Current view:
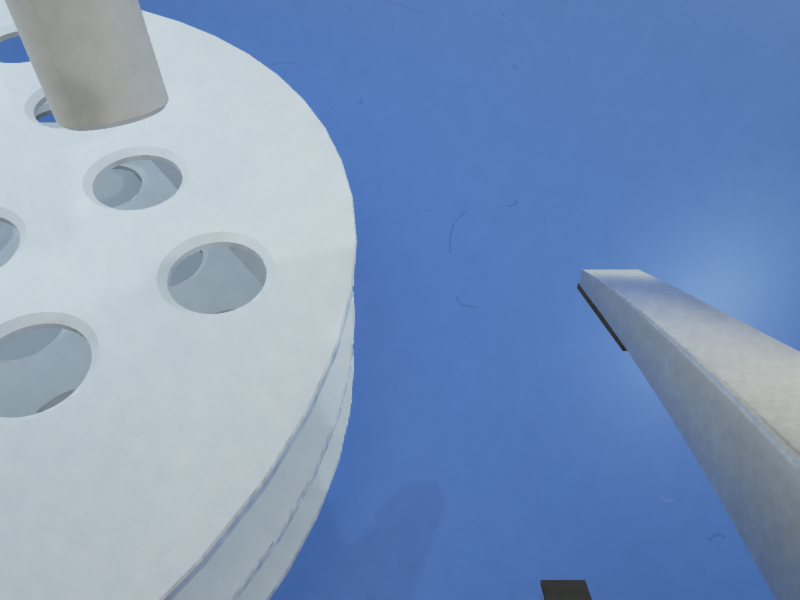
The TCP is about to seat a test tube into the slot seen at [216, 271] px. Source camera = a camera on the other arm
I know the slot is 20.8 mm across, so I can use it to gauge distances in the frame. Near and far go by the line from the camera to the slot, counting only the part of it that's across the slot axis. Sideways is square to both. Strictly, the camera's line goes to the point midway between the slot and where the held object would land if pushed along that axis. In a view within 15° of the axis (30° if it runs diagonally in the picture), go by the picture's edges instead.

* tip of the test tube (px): (115, 114)
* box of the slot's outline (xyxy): [165, 237, 265, 309]
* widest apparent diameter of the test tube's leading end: 102 px
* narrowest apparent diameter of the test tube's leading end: 22 px
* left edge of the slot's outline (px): (166, 284)
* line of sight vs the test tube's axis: 78°
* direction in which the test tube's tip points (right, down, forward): [0.11, 0.83, 0.55]
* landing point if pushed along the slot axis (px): (158, 242)
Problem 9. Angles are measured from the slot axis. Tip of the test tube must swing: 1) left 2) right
1
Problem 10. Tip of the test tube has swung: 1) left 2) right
2
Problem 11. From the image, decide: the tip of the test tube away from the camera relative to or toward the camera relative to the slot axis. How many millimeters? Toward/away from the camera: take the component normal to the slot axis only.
12.7 mm away
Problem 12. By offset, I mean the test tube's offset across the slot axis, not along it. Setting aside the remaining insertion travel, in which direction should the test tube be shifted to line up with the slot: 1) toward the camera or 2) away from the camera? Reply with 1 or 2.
1
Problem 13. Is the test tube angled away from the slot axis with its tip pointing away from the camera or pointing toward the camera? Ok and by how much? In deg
20° toward
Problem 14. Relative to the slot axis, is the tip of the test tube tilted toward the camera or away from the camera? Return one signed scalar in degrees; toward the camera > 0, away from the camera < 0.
20
